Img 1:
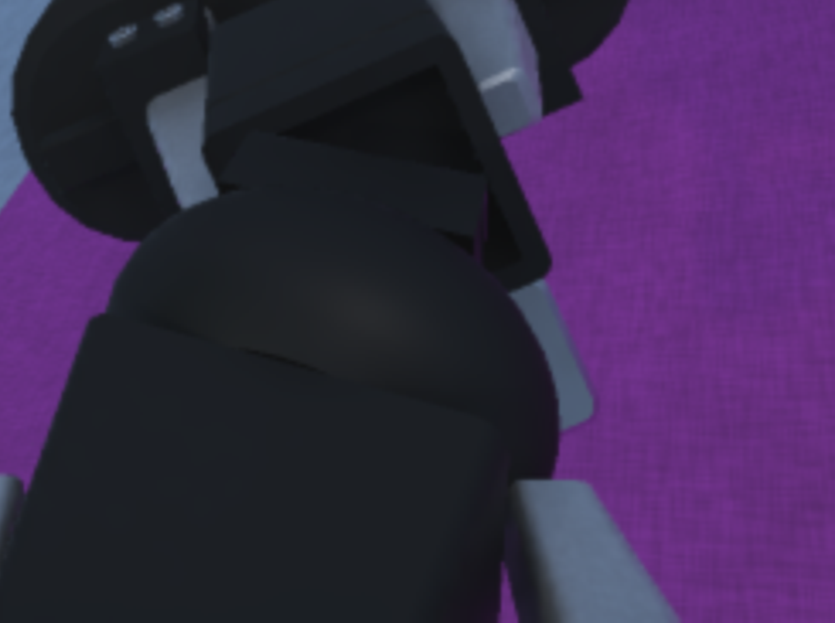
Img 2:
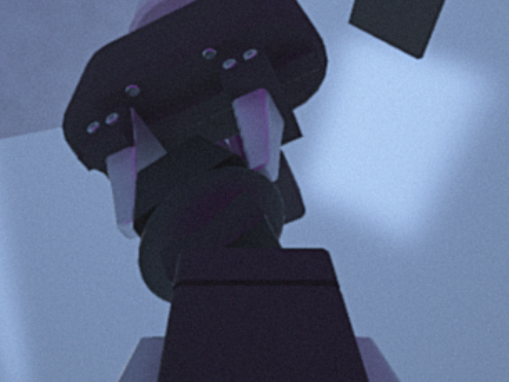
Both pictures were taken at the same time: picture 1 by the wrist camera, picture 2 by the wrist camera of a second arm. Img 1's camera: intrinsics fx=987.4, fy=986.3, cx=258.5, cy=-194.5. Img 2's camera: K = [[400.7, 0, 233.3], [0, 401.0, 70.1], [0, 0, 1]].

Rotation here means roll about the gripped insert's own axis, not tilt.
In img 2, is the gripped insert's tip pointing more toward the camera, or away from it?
Toward
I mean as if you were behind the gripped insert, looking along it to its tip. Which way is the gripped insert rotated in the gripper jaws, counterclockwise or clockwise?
Counterclockwise
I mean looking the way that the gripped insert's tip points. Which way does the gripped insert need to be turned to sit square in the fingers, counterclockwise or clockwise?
Clockwise
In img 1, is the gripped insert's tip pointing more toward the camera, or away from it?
Away
